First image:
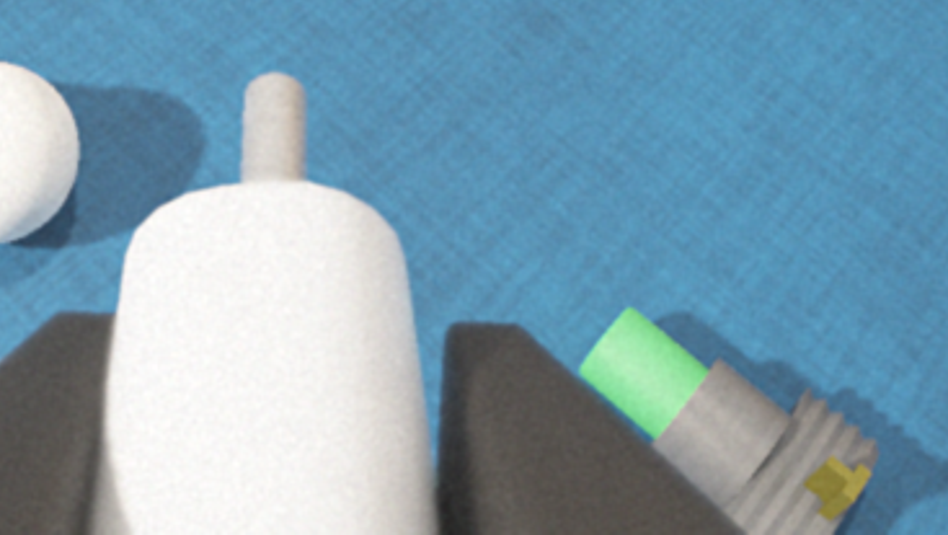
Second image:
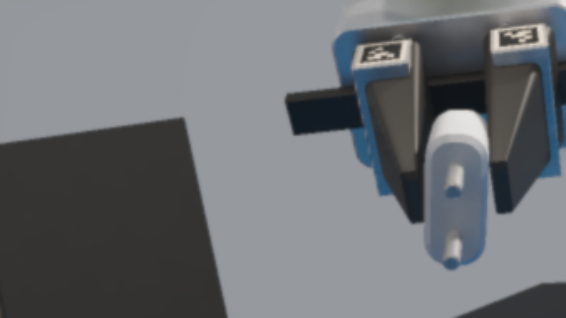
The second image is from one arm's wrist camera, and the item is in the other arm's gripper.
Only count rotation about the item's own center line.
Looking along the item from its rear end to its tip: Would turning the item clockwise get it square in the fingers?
yes

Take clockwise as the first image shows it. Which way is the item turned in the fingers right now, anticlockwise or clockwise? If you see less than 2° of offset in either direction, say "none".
anticlockwise

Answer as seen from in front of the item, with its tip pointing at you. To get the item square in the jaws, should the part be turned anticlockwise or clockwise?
anticlockwise
